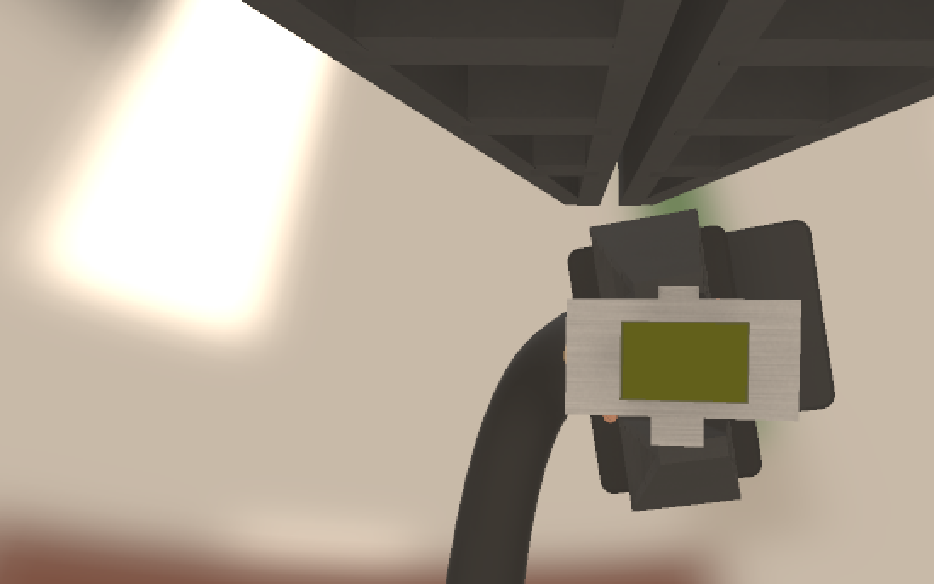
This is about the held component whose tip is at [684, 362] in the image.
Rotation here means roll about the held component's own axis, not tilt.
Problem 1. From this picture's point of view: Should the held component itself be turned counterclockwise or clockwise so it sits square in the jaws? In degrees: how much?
9° counterclockwise
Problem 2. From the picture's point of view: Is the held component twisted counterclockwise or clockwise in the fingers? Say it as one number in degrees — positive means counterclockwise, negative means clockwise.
-9
